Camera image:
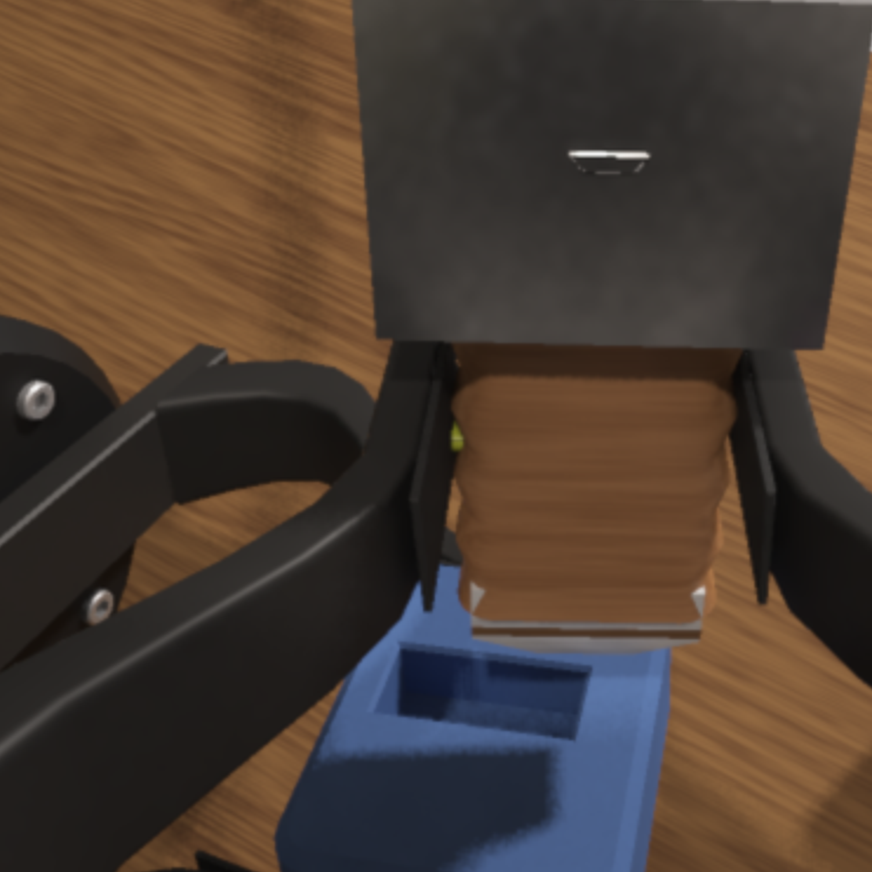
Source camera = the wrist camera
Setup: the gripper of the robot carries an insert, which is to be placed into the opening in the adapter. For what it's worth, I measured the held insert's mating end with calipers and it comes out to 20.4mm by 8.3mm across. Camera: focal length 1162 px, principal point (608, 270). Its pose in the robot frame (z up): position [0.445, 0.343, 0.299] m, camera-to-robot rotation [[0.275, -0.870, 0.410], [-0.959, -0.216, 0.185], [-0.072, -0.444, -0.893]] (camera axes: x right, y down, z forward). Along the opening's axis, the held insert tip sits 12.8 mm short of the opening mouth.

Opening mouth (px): (481, 688)
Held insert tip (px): (584, 639)
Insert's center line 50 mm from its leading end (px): (605, 156)
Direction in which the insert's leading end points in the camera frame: [-0.04, 0.86, 0.50]
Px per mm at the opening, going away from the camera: 7.7
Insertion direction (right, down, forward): [0.01, 0.87, 0.49]
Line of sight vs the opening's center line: 41 degrees
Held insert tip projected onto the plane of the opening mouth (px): (587, 730)

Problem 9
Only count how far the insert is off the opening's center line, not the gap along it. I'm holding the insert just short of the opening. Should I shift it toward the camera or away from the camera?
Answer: I should shift it away from the camera.

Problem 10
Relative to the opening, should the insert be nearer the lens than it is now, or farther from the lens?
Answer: Farther

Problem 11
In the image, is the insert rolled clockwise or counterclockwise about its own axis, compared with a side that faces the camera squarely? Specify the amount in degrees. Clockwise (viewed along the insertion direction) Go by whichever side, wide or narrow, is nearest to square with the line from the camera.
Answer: Counterclockwise, 2 degrees

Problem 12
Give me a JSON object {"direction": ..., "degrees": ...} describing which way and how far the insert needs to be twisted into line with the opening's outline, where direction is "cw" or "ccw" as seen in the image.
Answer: {"direction": "cw", "degrees": 11}

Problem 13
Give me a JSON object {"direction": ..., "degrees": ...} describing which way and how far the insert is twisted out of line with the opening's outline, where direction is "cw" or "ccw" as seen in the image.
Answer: {"direction": "ccw", "degrees": 11}

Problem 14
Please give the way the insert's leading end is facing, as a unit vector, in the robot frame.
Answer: [-0.56, -0.06, -0.83]

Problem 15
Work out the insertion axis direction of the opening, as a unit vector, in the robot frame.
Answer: [-0.55, -0.11, -0.83]

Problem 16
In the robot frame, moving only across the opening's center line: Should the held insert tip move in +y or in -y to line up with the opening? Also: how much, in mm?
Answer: +y, 12.0 mm

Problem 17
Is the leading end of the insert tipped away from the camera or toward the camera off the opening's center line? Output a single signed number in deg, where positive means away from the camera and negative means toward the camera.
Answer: +1

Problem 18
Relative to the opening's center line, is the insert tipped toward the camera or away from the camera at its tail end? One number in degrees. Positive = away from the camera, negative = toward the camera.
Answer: -1

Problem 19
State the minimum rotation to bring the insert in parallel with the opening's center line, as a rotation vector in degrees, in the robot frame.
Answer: [-2, 0, 2]

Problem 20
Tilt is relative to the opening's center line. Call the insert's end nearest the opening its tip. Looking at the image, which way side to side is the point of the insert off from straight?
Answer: Left

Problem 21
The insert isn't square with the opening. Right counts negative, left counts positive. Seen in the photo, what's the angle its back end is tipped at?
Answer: -3°
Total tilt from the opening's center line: 3 degrees
